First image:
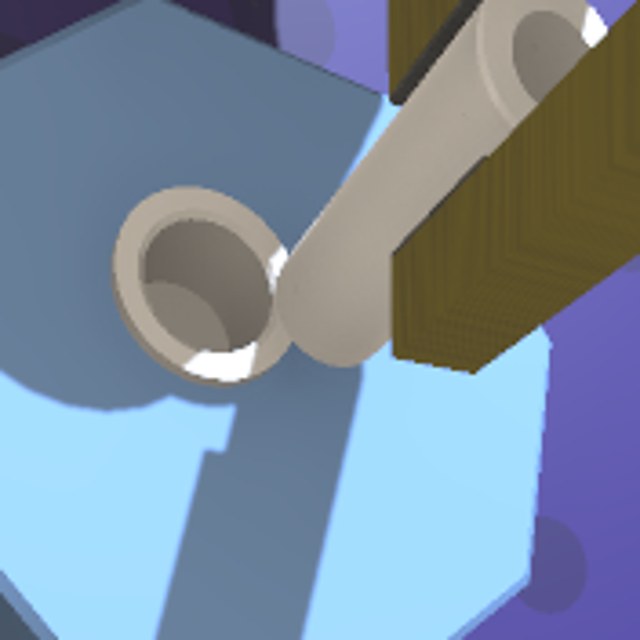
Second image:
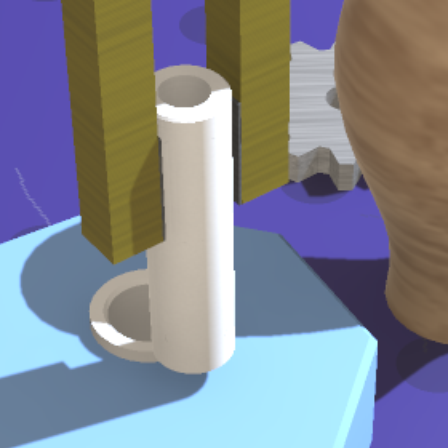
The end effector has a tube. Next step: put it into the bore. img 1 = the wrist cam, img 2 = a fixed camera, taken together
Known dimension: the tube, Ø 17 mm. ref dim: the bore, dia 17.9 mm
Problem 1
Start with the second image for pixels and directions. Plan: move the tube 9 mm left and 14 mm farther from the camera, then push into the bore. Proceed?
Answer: Yes. It's already straight, so go ahead.
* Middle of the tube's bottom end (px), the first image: (332, 305)
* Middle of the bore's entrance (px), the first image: (210, 284)
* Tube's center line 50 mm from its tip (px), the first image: (497, 126)
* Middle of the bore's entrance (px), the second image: (150, 309)
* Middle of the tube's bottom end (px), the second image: (193, 344)
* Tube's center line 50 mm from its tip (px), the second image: (186, 145)
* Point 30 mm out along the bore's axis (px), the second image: (143, 195)
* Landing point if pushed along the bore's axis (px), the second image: (193, 354)
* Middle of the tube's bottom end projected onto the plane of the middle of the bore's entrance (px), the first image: (326, 312)
